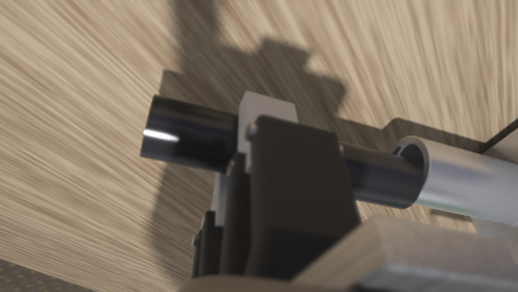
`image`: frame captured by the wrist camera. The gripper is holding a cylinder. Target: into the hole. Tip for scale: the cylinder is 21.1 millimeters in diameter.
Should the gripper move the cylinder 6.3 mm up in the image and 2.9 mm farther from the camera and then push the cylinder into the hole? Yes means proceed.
Yes. It's already straight, so go ahead.
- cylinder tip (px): (402, 183)
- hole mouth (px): (404, 168)
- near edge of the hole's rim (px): (423, 172)
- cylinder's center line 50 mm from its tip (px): (291, 158)
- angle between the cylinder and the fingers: 90°
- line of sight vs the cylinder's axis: 50°
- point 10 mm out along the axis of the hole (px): (384, 163)
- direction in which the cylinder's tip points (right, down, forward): [0.94, 0.22, 0.28]
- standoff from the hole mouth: 1.2 mm
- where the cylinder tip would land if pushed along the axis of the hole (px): (405, 184)
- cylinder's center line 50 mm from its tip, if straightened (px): (291, 158)
